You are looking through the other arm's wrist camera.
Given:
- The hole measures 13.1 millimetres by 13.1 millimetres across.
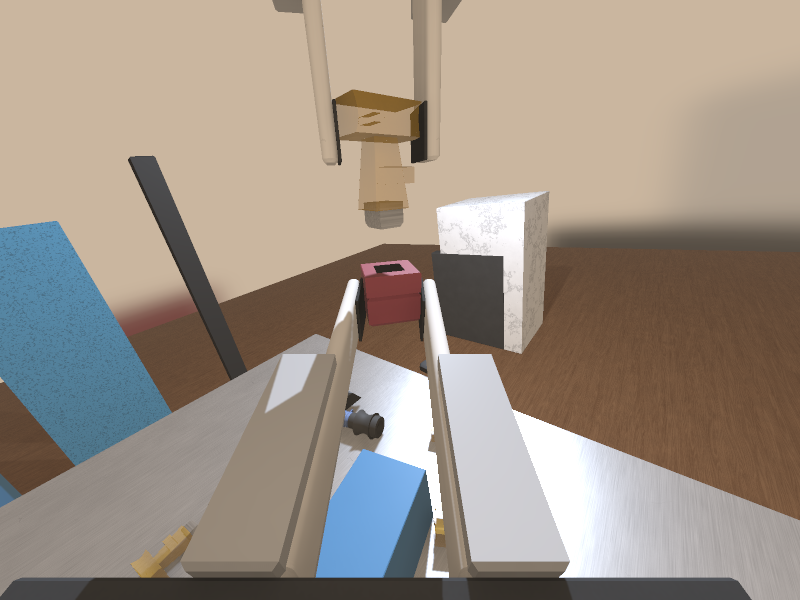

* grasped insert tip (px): (384, 227)
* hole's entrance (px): (388, 268)
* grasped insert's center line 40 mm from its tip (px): (378, 128)
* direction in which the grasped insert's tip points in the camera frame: [0.04, 0.92, 0.38]
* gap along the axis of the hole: 17.9 mm
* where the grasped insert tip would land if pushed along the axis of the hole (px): (386, 264)
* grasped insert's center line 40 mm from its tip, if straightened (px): (378, 128)
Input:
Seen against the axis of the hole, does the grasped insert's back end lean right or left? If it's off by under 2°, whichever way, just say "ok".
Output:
ok
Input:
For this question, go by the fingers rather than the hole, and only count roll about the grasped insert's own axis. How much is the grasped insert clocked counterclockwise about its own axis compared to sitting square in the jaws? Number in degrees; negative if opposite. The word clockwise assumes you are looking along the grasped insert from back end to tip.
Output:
+26
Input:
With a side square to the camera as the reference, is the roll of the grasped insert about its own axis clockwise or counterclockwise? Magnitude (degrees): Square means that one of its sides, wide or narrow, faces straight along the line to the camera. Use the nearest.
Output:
counterclockwise, 35°
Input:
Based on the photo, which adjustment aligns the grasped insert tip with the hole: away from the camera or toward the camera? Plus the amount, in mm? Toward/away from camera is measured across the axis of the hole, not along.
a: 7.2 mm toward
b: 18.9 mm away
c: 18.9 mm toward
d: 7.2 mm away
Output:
a
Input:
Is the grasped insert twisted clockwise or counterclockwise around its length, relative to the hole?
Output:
counterclockwise
